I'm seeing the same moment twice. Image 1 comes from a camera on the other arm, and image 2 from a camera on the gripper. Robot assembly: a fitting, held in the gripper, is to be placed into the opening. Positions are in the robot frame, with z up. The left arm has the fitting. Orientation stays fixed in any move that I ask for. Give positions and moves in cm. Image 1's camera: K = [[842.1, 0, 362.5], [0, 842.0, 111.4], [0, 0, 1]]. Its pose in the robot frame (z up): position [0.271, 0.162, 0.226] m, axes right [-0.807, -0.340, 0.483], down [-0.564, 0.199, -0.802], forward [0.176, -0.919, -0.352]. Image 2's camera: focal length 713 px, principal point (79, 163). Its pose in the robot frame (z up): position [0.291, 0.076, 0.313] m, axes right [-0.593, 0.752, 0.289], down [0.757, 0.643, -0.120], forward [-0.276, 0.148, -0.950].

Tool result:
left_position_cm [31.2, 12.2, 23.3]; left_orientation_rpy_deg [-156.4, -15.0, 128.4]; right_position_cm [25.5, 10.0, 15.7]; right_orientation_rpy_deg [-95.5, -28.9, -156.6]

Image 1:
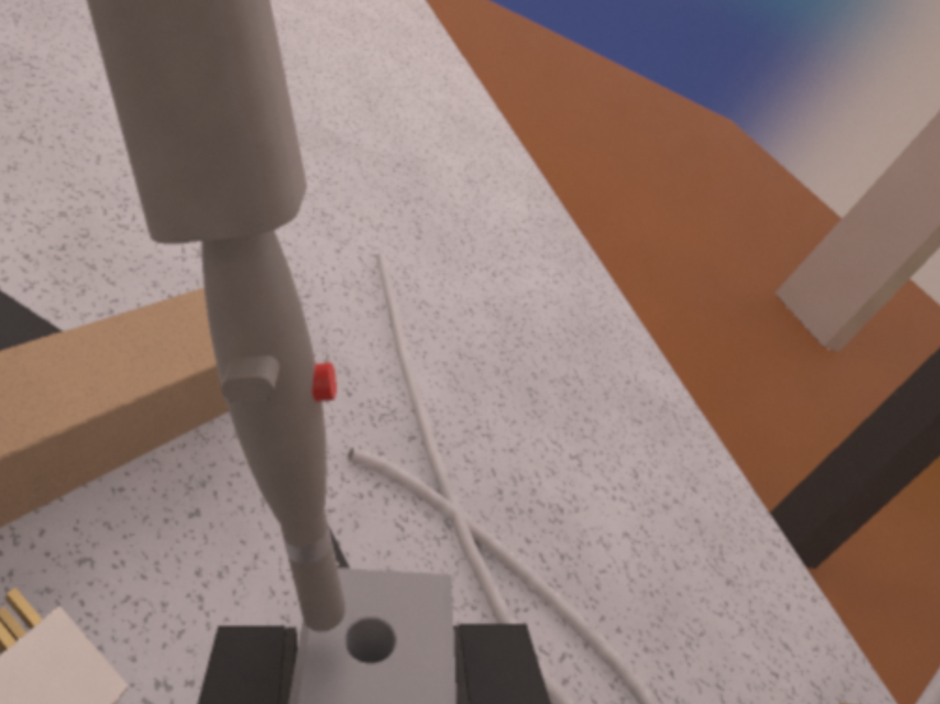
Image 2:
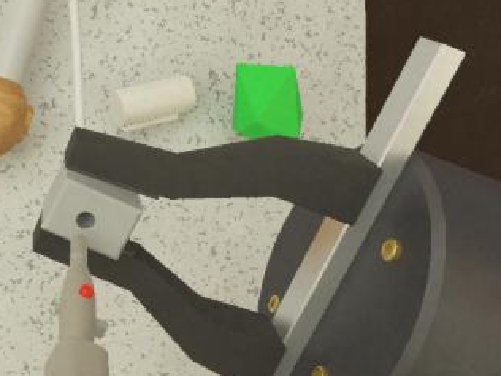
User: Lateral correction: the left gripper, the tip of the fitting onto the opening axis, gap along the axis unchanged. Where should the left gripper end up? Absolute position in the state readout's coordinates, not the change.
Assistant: [30.9, 12.1, 23.5]
